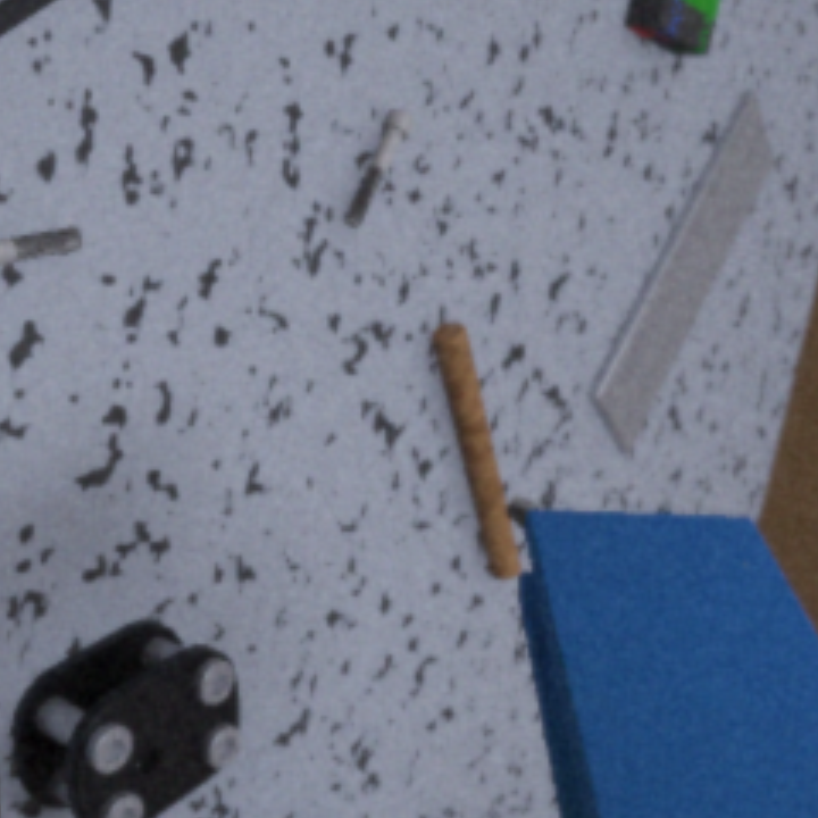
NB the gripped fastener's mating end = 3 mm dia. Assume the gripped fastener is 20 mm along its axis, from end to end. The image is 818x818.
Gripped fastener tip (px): (513, 506)
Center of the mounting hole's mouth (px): (150, 759)
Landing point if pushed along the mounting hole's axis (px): (228, 421)

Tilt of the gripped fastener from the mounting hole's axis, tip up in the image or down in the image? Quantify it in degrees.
Can't tell exactly from this view: probably between 41.0 deg up and 8.0 deg down. A closer look or another angle would help.

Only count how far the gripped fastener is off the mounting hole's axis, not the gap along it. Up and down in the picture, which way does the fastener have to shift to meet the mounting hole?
Down

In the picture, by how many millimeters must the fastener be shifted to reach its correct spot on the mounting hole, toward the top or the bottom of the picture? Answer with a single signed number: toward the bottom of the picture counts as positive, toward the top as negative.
+45.9 mm
